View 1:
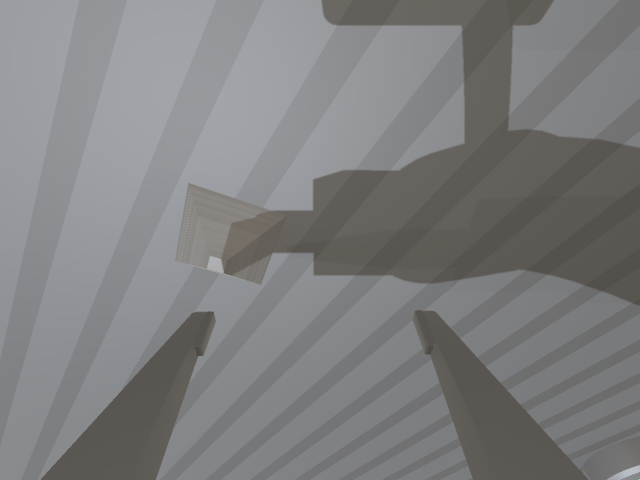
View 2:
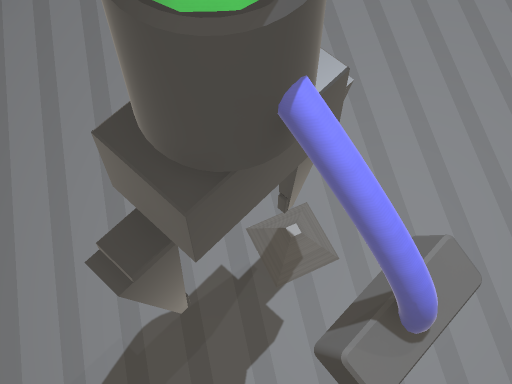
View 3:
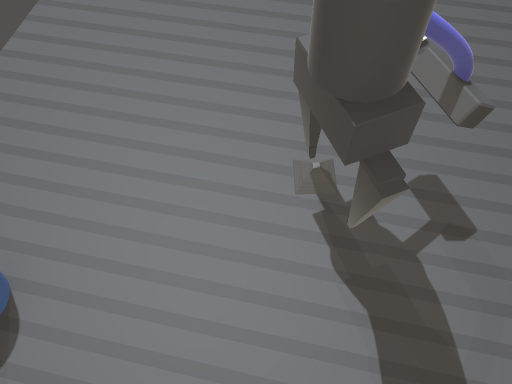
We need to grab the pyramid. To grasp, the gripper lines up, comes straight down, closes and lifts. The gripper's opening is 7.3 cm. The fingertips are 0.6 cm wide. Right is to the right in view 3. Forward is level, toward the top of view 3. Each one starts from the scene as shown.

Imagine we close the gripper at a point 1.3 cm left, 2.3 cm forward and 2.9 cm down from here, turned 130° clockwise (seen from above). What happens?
The fingers miss it, and close on air.

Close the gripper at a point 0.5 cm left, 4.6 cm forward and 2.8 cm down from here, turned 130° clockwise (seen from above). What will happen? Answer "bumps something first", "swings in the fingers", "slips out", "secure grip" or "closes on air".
slips out

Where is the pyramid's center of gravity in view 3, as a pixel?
(315, 173)
